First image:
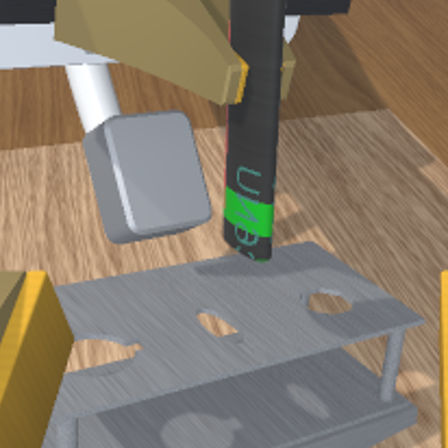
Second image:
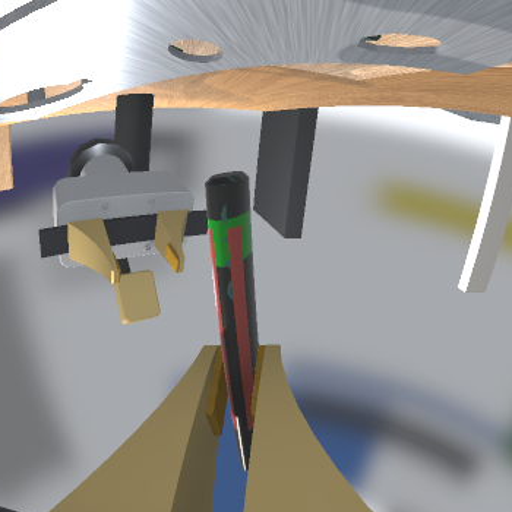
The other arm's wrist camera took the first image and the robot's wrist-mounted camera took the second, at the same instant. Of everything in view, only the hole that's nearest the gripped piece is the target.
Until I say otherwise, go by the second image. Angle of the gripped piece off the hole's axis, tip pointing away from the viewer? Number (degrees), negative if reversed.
2
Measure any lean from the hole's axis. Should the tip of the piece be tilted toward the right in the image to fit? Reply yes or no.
no
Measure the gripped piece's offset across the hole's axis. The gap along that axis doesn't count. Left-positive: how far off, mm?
-4 mm
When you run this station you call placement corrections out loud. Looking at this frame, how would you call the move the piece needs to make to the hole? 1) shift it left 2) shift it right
1
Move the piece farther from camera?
No
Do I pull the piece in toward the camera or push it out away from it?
Pull it in toward the camera, 4 mm.
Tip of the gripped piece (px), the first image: (246, 249)
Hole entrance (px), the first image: (219, 325)
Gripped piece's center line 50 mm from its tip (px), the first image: (254, 61)
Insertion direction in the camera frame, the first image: [-0.16, 0.89, 0.43]
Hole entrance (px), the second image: (197, 52)
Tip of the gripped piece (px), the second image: (227, 173)
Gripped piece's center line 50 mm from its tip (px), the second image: (244, 380)
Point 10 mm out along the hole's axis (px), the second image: (200, 101)
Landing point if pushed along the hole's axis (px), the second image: (220, 55)
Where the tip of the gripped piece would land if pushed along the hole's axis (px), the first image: (238, 331)
